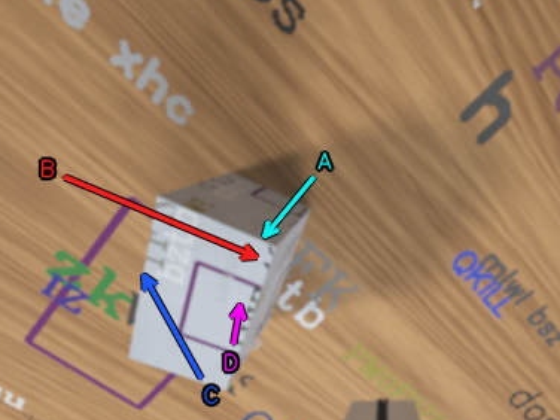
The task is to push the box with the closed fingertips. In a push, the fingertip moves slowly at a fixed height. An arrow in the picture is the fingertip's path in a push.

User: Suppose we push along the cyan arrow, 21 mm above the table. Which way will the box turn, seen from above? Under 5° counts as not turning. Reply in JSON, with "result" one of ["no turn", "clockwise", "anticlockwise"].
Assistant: {"result": "no turn"}
